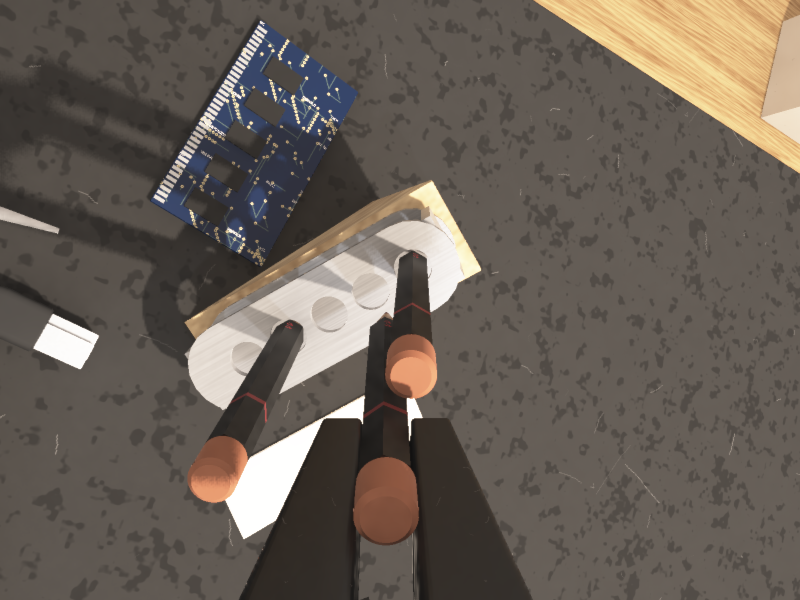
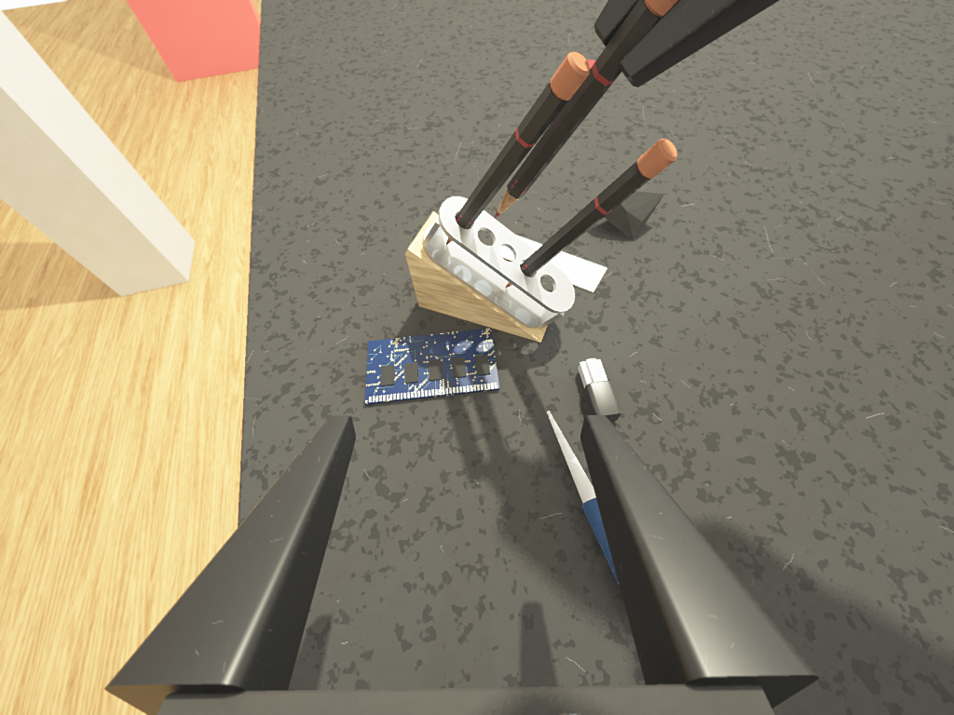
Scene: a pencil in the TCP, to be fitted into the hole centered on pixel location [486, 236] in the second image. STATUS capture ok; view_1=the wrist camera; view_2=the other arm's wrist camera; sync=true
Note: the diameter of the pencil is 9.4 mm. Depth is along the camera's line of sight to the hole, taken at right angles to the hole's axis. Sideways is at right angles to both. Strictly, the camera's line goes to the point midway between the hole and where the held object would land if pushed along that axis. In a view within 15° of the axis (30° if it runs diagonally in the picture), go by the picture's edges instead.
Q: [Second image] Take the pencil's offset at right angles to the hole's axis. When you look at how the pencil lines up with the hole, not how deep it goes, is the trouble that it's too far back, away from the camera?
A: Yes

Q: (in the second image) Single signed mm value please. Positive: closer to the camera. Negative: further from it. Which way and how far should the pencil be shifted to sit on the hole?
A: 6

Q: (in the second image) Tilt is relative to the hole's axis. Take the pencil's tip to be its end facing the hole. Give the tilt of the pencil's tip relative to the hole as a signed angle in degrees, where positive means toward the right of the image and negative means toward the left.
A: +2.3°
